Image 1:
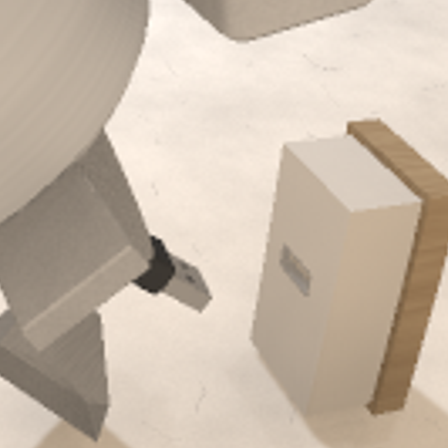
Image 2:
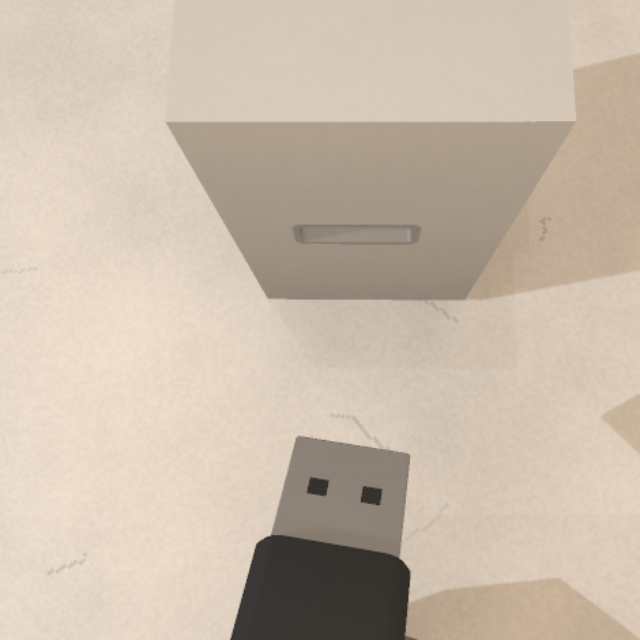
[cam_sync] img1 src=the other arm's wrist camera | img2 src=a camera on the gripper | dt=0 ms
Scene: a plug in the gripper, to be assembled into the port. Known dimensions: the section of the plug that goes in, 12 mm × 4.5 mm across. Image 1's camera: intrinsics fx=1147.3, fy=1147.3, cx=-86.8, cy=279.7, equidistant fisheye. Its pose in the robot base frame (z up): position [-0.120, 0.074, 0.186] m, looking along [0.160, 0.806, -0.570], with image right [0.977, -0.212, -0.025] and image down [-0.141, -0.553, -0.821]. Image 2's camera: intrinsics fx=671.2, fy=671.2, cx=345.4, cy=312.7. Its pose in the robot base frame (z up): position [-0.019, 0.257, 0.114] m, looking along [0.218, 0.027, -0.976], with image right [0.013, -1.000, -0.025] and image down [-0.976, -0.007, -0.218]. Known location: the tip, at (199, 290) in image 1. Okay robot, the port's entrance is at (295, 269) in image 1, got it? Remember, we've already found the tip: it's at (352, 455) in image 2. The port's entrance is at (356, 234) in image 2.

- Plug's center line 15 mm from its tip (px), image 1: (148, 262)
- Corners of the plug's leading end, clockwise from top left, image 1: (198, 268), (213, 298), (200, 313), (186, 283)
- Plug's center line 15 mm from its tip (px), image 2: (327, 594)
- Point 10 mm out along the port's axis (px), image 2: (355, 322)
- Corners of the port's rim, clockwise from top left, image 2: (298, 226), (414, 227), (411, 241), (302, 241)
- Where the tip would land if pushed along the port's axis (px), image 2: (354, 239)
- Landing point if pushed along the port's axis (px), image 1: (293, 275)

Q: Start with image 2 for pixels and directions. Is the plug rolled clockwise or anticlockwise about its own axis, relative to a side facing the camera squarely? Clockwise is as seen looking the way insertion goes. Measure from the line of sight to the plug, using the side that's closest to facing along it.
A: Anticlockwise

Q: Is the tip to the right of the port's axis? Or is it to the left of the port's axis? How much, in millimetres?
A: Left, 0.2 mm

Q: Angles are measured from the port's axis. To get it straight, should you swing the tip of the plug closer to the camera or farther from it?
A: closer

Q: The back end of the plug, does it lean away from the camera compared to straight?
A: No

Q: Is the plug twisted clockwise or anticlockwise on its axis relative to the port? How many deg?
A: Clockwise, 1°

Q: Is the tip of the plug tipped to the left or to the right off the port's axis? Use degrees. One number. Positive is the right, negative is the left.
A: 8

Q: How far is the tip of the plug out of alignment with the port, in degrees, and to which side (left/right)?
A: 8 degrees, right

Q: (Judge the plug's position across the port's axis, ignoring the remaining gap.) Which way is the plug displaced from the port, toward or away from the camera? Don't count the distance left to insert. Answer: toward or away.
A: away

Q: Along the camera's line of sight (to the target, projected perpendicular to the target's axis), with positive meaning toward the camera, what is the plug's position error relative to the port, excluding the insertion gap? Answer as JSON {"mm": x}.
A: {"mm": -1.7}

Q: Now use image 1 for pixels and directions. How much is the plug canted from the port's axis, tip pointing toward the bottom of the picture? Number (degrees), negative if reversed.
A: 31

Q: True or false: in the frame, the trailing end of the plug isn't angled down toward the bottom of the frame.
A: True

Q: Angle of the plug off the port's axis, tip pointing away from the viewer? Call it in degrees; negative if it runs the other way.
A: 16

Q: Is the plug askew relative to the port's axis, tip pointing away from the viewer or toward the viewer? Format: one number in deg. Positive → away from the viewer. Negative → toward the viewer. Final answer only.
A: 16
